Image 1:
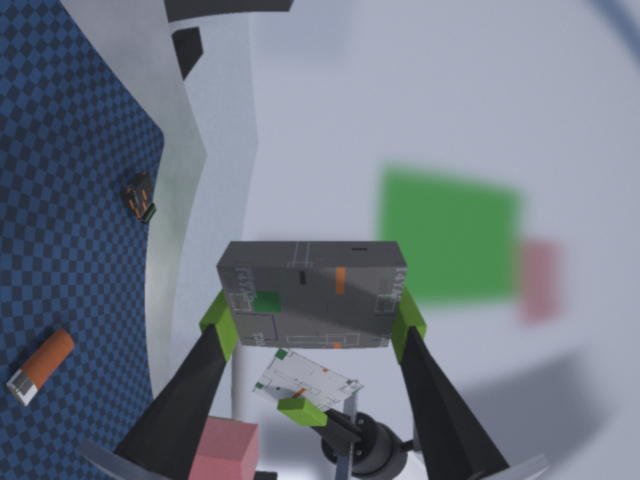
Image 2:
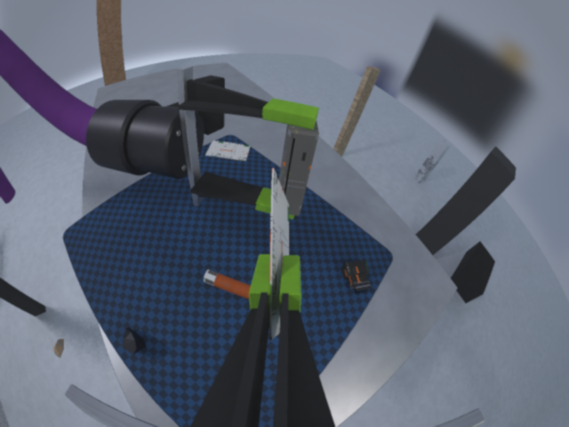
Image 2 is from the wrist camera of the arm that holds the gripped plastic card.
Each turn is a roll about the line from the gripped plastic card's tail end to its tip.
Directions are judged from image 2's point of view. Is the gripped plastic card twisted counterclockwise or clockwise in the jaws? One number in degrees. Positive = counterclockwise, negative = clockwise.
+8
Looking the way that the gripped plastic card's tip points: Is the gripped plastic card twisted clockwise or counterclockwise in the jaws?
counterclockwise
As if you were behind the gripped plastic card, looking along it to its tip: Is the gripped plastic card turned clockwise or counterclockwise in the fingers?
counterclockwise
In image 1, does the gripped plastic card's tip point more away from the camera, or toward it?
toward
